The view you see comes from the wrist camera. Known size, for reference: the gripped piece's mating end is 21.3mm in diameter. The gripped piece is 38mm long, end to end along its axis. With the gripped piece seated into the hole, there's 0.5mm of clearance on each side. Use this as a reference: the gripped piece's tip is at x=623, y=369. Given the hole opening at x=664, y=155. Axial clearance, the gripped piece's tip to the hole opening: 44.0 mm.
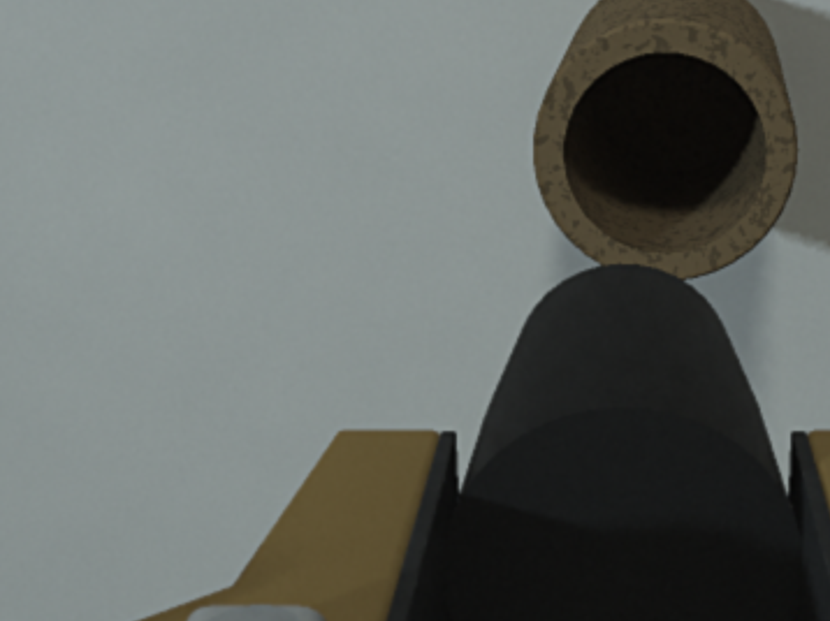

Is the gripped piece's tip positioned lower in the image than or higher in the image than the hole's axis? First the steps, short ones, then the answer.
Leading end at x=623, y=369, hole at x=664, y=155
Gap along the axis ≈ 44.0 mm
Pushed straight in, it lands at x=643, y=228
Its miss has a component of 73.0 px toward the bottom of the picture
Scale that way ≈ 8.9 px/mm
Offset = 73.0 / 8.9 = 8.2 mm
Answer: Lower
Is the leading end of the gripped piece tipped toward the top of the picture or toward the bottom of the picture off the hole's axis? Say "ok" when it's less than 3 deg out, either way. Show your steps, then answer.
Leading end at x=623, y=369
30 mm back along its center line: x=623, y=521
If it were straight, that would be at x=601, y=528
The difference has a component of 7.4 px toward the top of the picture
At about 13.28 px/mm, that's 7.4 / 13.28 = 0.6 mm
Its rear end leans asin(0.6 / 30) = 1° that way, so its leading end points toward the bottom of the picture
Answer: ok
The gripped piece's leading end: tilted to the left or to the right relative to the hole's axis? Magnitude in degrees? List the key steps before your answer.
Leading end at x=623, y=369
30 mm back along its center line: x=623, y=521
If it were straight, that would be at x=601, y=528
The difference has a component of 22.2 px to the right
At about 14.84 px/mm, that's 22.2 / 14.84 = 1.5 mm
Its rear end leans asin(1.5 / 30) = 3° that way, so its leading end points to the left
Answer: 3 deg left
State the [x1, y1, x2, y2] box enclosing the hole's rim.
[563, 52, 766, 253]
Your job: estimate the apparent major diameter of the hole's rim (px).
203
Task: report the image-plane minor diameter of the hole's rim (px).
200
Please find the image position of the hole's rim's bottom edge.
x=663, y=253
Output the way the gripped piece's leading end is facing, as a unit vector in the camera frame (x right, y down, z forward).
[0.00, -0.38, 0.92]
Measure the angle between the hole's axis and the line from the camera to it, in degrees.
13
